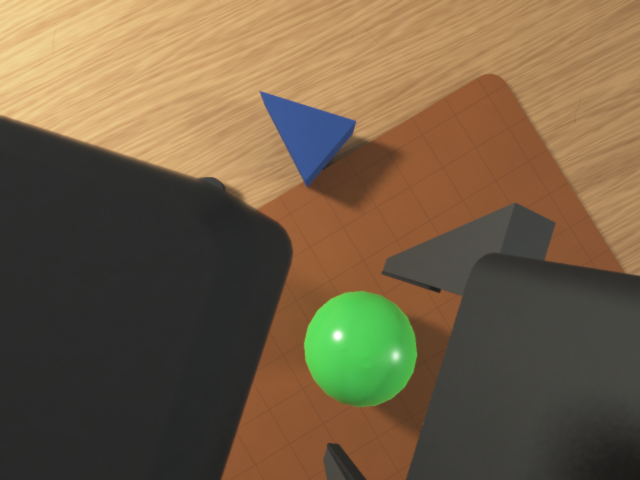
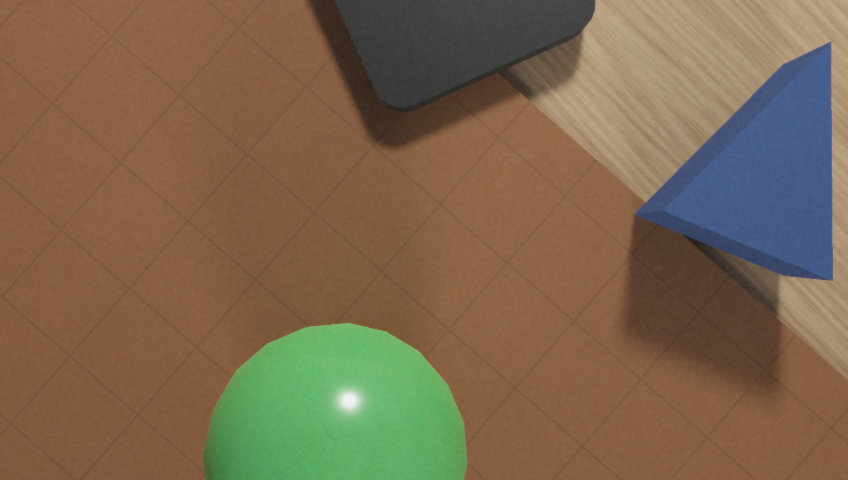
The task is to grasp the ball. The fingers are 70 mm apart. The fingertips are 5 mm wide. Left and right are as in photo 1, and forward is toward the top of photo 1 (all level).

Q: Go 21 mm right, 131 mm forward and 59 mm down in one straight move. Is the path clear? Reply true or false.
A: true
